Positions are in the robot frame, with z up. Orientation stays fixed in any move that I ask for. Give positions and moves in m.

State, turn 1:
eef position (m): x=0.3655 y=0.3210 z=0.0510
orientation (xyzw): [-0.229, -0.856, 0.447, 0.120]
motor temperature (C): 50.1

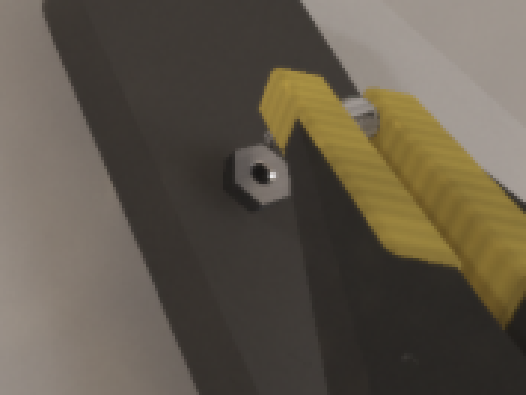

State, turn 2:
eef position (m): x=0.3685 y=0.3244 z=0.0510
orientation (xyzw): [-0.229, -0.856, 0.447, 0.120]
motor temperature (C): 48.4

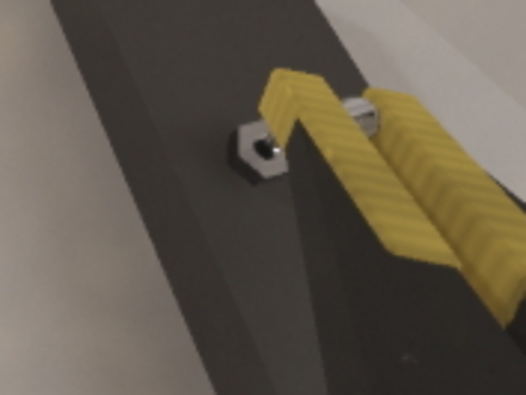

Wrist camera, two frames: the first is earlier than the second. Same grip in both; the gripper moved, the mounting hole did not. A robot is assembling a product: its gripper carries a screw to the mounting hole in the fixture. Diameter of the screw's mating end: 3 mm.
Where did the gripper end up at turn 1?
x=0.3655 y=0.3210 z=0.0510
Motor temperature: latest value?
48.4 C
